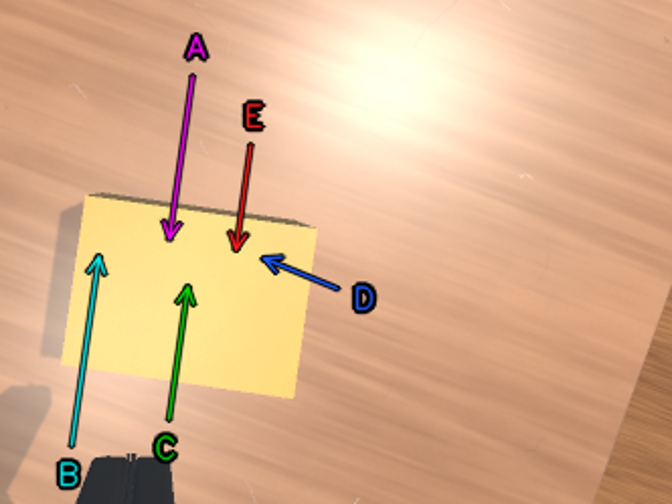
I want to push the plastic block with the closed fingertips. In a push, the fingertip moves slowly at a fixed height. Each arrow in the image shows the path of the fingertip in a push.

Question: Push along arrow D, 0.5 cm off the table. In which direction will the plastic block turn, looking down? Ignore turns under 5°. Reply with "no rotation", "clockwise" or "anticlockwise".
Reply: anticlockwise
